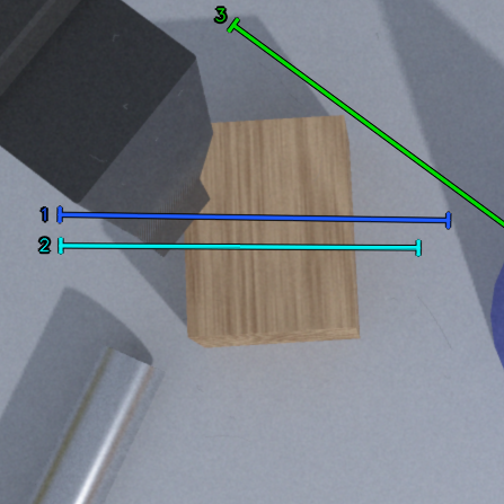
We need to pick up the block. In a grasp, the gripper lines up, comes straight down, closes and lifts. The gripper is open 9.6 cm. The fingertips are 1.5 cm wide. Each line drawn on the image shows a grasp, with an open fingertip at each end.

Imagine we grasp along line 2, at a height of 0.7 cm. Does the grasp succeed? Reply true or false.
true
